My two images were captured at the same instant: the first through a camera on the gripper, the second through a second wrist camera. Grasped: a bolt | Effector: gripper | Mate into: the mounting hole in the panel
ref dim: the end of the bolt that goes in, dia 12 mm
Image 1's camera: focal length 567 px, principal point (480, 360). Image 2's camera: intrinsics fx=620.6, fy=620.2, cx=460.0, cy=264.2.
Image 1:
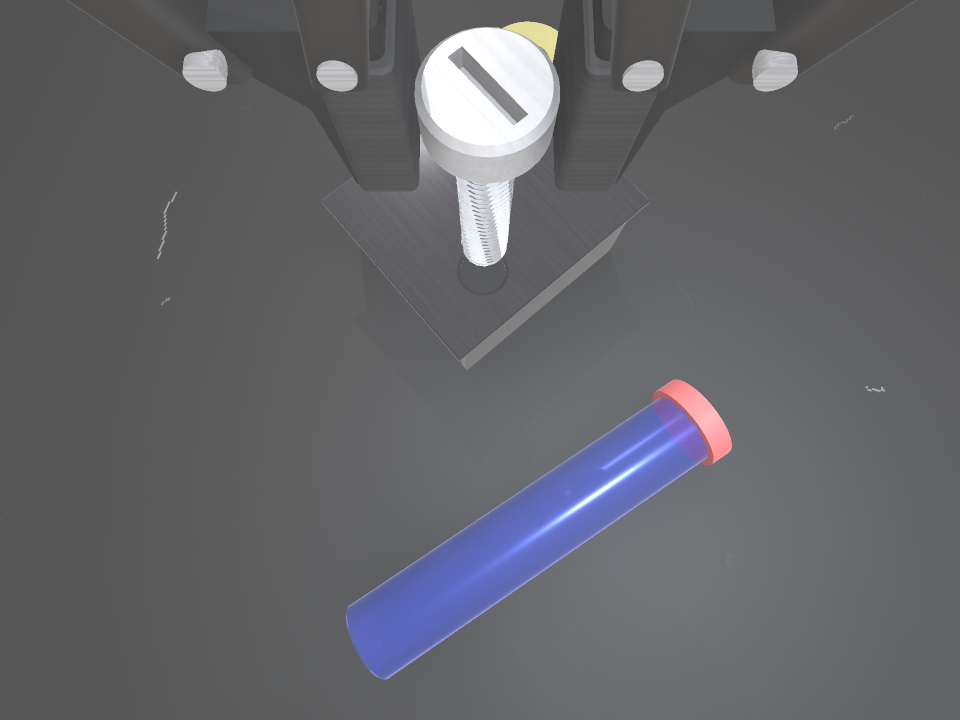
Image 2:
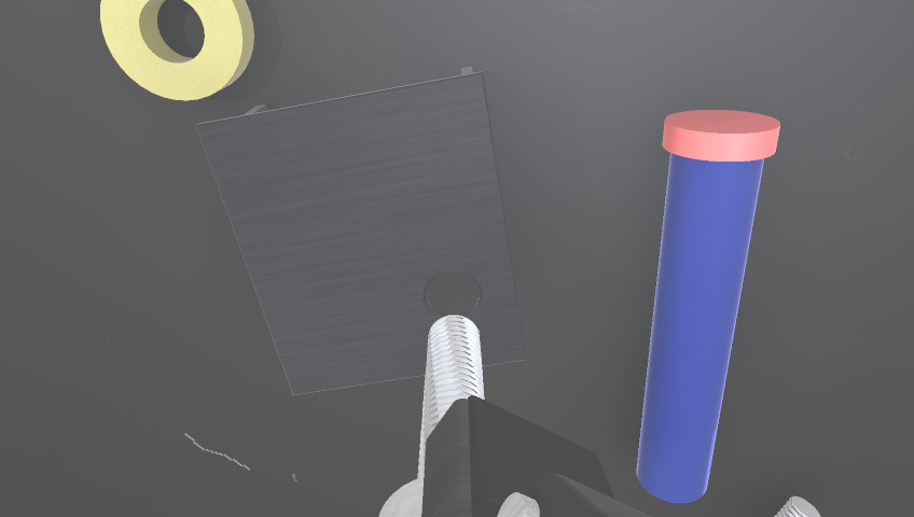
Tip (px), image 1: (484, 245)
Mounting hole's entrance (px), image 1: (482, 270)
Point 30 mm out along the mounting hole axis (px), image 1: (483, 228)
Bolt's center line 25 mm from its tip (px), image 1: (485, 201)
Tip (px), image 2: (453, 336)
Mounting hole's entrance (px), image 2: (453, 296)
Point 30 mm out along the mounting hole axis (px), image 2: (453, 363)
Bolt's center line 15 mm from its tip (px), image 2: (453, 374)
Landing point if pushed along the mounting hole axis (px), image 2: (453, 295)
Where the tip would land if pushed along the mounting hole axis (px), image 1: (483, 270)
